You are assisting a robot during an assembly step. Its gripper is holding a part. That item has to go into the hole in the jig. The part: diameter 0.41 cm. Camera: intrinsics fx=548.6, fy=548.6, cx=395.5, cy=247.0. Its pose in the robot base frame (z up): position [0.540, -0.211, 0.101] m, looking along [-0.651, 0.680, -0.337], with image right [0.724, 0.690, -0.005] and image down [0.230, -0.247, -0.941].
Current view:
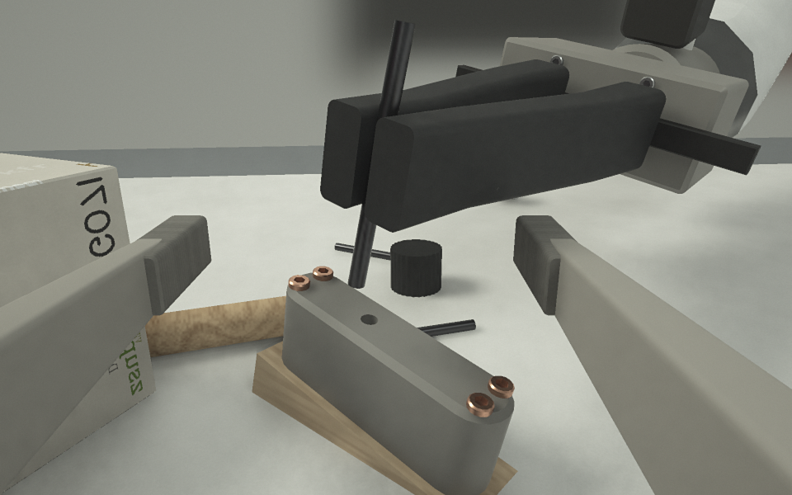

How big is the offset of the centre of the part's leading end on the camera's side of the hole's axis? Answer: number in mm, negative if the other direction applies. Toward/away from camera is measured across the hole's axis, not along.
9
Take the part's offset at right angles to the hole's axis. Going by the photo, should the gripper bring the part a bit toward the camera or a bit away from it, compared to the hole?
A bit away from the camera, 9 mm.
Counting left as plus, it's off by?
4 mm
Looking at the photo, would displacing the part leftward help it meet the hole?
No
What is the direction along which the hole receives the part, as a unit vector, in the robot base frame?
[-0.20, -0.01, -0.98]
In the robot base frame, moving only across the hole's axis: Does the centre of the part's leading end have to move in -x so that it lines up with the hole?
yes
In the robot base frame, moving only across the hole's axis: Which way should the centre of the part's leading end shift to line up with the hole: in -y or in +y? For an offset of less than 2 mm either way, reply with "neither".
+y
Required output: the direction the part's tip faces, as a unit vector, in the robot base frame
[-0.20, -0.07, -0.98]
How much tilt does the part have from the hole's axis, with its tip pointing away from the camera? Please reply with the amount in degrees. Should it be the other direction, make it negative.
-2.8
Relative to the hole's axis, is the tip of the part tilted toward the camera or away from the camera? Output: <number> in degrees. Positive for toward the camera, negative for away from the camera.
2.8
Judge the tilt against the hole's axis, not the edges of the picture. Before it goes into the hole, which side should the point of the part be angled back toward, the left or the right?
It should be angled back toward the right.
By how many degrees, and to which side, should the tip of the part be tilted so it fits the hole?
2.3° to the right
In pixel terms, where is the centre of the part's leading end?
(356, 284)
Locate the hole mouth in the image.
(369, 319)
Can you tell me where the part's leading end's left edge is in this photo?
(347, 282)
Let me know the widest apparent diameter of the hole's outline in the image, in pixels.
18
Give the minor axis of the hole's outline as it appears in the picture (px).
10
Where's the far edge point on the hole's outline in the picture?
(369, 314)
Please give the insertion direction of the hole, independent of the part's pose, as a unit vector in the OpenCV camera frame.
[-0.15, 0.88, 0.46]
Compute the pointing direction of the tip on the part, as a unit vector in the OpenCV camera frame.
[-0.19, 0.89, 0.41]
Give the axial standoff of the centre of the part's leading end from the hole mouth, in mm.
16
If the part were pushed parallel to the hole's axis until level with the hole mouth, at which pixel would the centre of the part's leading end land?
(348, 337)
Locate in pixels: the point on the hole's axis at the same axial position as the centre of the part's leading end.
(377, 268)
